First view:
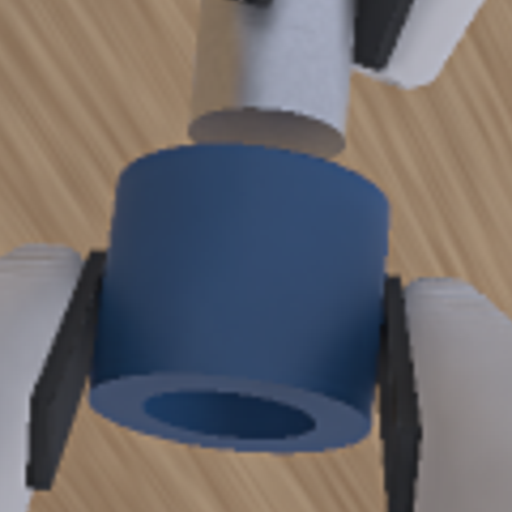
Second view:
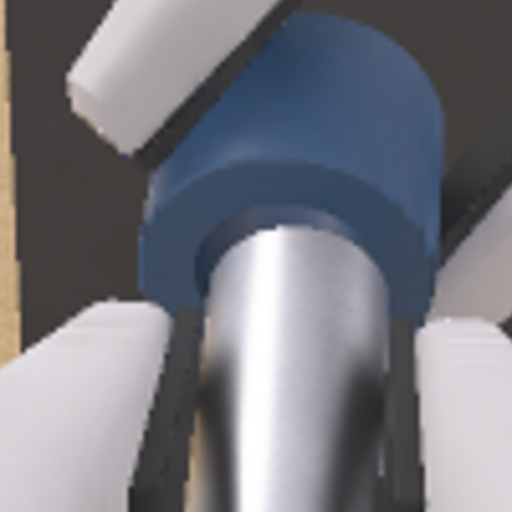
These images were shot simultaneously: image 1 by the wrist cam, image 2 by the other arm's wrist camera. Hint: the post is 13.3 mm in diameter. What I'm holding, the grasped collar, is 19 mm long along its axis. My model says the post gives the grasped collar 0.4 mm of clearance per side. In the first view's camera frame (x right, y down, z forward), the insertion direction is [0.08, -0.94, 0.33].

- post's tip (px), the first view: (266, 138)
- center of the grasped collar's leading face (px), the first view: (253, 196)
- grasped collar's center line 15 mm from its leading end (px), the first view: (234, 367)
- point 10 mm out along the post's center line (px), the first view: (256, 251)
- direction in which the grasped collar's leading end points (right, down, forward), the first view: [0.11, -0.93, 0.35]
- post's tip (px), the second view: (297, 296)
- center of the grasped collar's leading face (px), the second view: (285, 276)
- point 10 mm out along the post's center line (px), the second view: (303, 213)
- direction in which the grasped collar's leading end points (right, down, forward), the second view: [-0.09, 0.64, -0.76]
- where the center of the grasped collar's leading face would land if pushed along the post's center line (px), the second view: (282, 314)
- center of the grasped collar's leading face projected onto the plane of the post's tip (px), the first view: (258, 146)
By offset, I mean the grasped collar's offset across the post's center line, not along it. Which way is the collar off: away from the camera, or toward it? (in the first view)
away
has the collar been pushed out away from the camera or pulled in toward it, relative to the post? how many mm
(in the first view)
pushed out away from the camera, 2.1 mm
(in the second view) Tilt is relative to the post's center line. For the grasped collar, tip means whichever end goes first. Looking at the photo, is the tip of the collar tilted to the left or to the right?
To the left.
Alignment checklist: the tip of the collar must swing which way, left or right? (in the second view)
right
